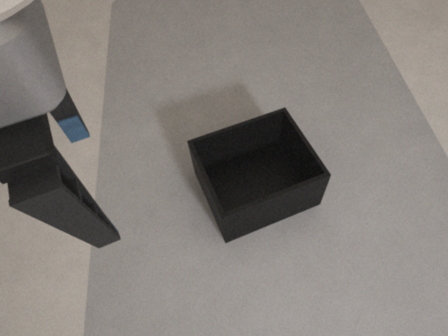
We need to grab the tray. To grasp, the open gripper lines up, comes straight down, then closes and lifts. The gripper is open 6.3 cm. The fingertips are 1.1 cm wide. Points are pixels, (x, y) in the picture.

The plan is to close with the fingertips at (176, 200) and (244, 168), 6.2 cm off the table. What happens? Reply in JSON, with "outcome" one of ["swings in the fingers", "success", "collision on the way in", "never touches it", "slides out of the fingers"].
{"outcome": "never touches it"}
